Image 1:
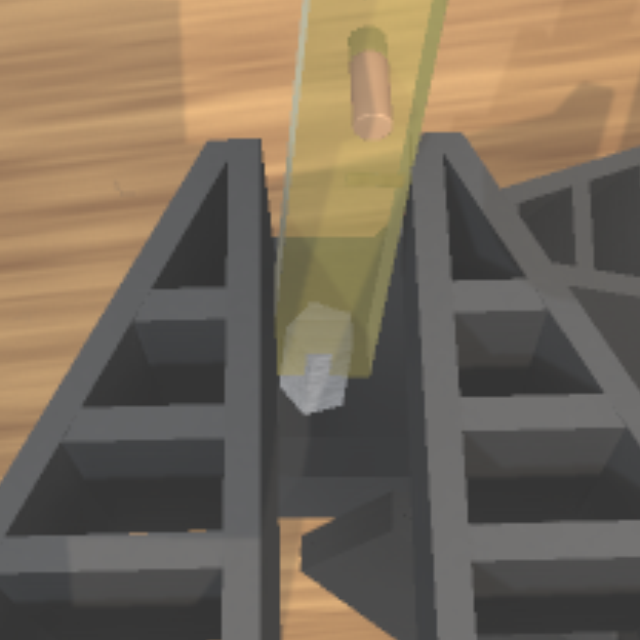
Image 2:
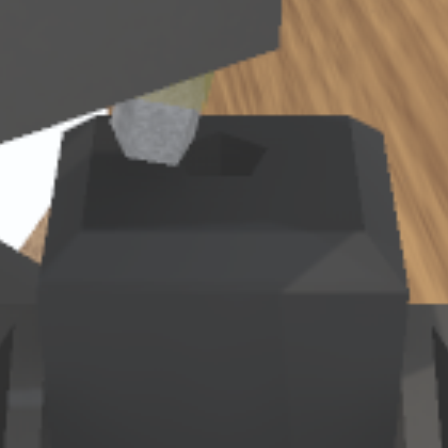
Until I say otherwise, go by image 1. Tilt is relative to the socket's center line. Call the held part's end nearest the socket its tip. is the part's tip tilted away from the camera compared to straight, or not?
no
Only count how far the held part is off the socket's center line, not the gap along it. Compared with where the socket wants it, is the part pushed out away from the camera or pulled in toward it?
Pulled in
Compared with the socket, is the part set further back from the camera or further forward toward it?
Further forward
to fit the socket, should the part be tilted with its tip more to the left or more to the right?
right
